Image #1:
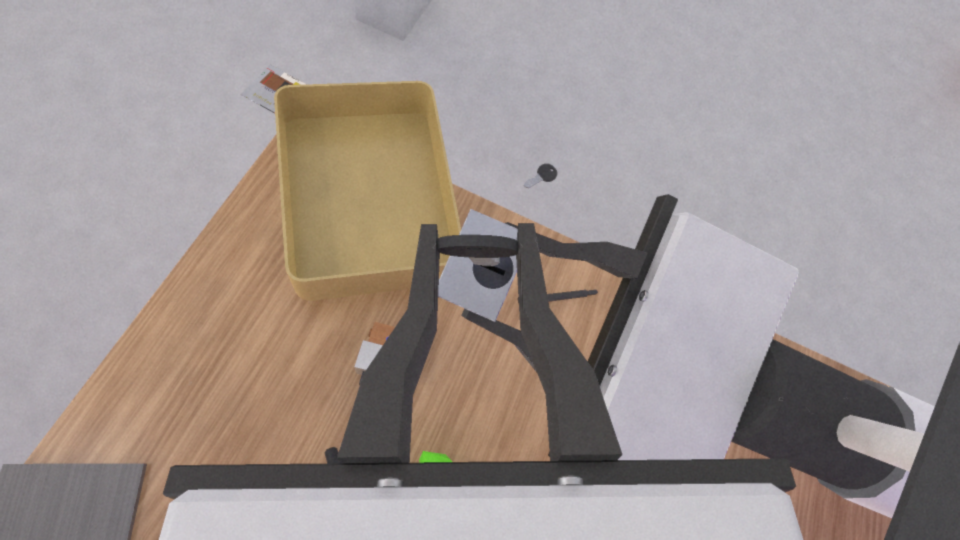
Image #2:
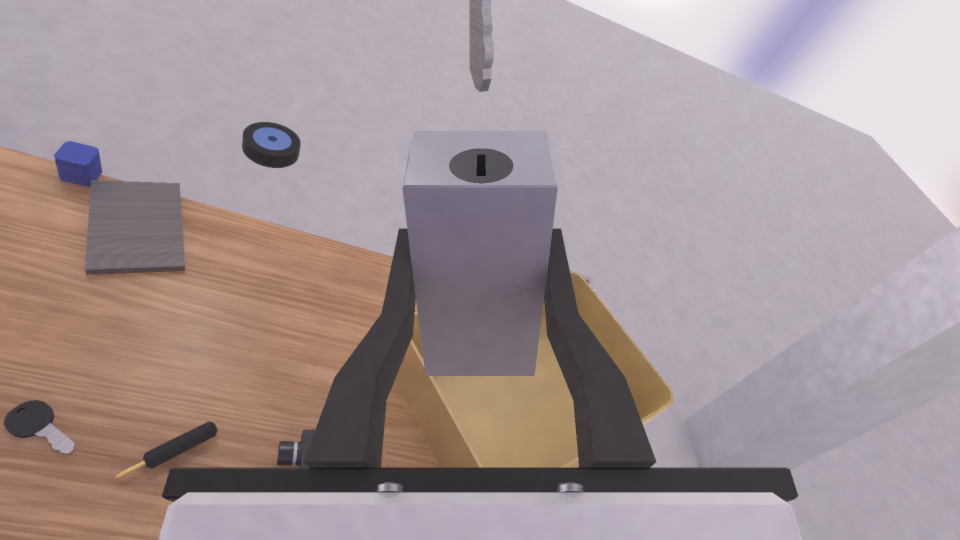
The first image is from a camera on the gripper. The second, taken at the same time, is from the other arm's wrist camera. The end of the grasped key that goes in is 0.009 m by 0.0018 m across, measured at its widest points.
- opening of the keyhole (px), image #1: (493, 268)
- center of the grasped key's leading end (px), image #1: (489, 262)
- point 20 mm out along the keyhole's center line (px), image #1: (493, 264)
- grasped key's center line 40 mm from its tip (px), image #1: (474, 242)
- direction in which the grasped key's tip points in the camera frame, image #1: [0.11, 0.11, 0.99]
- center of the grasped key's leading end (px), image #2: (481, 89)
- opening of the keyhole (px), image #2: (481, 165)
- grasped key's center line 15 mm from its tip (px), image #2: (482, 11)
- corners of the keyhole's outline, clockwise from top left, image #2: (476, 154), (485, 154), (485, 176), (476, 176)
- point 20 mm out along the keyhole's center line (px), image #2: (481, 81)
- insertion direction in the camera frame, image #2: [0.00, 0.73, 0.69]
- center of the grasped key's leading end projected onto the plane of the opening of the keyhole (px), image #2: (481, 162)
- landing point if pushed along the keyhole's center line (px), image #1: (489, 266)
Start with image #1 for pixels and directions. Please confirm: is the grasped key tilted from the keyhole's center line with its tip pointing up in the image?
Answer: no
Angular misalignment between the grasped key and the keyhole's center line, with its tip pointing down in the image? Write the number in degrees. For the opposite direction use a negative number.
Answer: 3
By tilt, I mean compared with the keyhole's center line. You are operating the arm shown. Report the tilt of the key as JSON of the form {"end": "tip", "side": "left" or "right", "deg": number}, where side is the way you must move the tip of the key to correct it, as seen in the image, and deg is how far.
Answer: {"end": "tip", "side": "left", "deg": 5}
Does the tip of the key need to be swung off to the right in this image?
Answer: No.
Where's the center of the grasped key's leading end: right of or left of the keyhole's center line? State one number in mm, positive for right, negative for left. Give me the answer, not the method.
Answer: -1.2
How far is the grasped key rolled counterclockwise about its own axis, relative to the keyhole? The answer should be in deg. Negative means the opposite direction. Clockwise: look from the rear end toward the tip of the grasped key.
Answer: 22
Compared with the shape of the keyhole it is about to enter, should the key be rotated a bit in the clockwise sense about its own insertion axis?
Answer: Yes
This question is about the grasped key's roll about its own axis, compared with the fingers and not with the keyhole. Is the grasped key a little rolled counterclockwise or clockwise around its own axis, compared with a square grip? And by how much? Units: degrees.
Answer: clockwise, 2 degrees
